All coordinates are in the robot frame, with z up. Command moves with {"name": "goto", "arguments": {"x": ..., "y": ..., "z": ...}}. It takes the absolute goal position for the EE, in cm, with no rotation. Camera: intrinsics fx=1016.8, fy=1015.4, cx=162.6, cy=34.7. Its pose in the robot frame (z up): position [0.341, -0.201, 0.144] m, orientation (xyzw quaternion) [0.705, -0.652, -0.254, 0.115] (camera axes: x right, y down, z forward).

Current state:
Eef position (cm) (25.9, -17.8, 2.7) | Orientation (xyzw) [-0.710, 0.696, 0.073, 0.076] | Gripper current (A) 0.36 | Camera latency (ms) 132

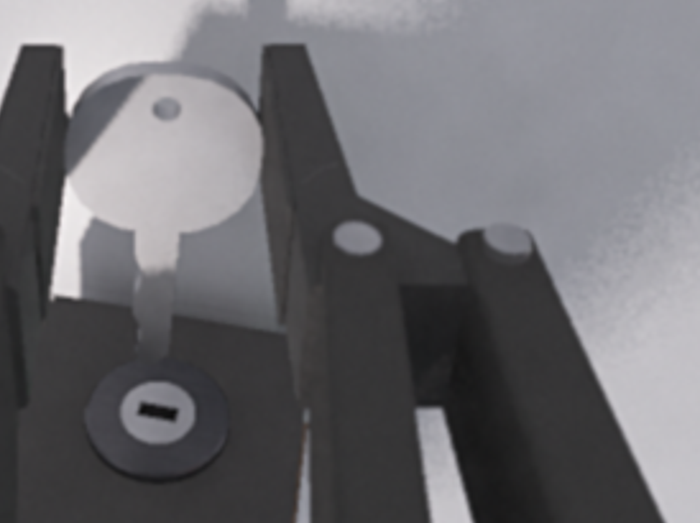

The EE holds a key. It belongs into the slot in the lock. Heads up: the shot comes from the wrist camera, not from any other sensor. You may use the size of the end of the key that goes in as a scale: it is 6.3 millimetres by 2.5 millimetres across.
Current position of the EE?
(25.9, -17.8, 2.7)

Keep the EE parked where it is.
{"name": "goto", "arguments": {"x": 25.9, "y": -17.8, "z": 2.7}}
